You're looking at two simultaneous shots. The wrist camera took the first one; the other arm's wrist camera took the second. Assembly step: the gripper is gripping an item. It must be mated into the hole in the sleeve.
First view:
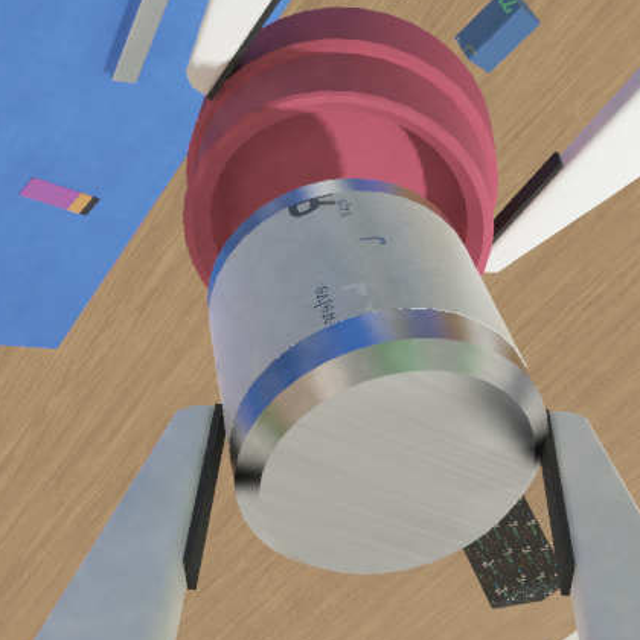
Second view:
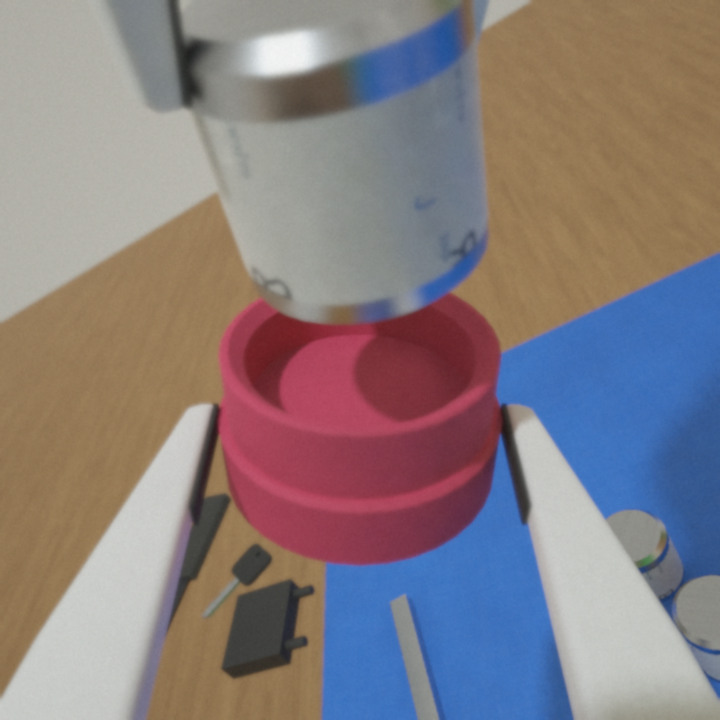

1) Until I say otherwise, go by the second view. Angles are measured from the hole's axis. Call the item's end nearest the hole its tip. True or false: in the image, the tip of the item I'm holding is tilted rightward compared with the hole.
True

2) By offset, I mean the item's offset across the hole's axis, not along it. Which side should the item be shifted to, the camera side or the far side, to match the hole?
The far side, 3 mm.

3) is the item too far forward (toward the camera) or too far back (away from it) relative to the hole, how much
too far forward, 3 mm

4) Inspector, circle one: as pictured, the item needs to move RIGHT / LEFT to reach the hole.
Left

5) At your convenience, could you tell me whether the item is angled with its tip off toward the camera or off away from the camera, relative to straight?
Away
